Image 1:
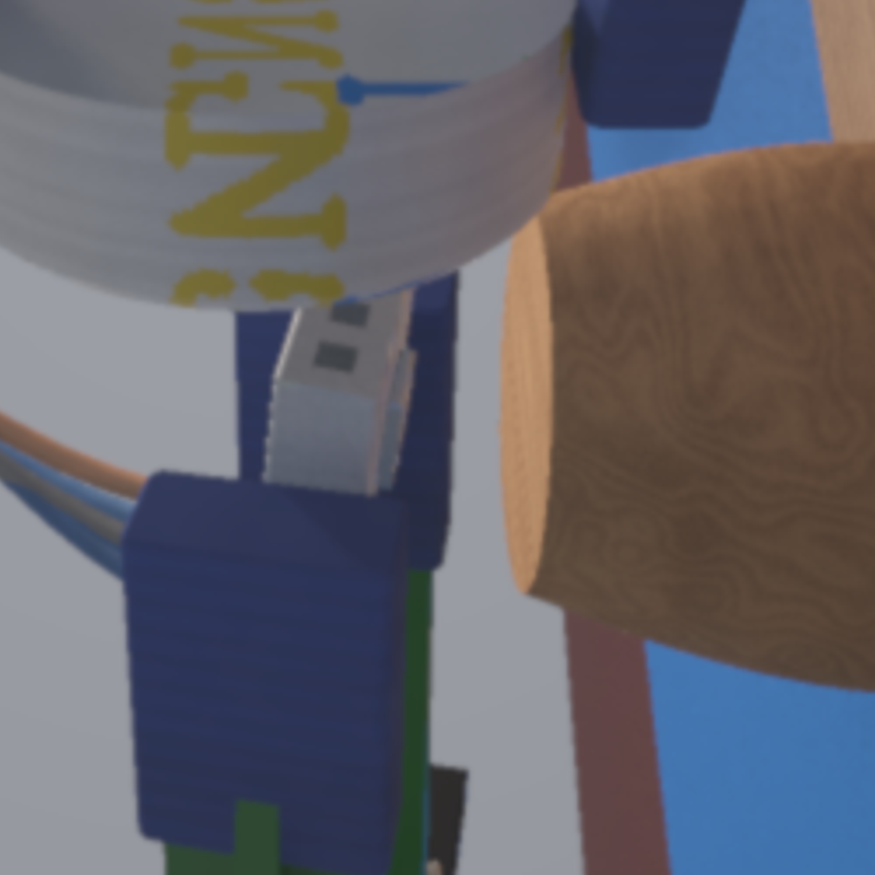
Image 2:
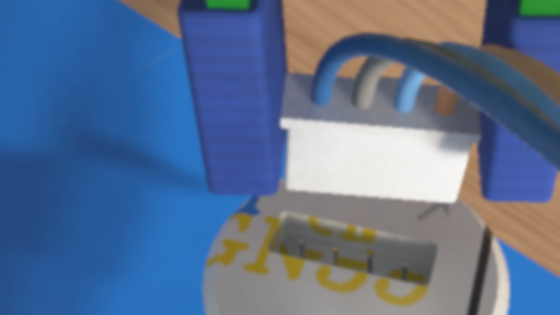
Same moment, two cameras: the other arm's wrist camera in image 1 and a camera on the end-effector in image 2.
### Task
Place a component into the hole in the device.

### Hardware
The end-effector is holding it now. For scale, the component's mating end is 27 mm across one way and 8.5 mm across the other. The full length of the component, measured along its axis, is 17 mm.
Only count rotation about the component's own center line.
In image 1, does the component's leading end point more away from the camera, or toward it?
toward
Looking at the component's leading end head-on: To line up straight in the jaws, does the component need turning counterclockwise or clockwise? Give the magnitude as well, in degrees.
0 degrees
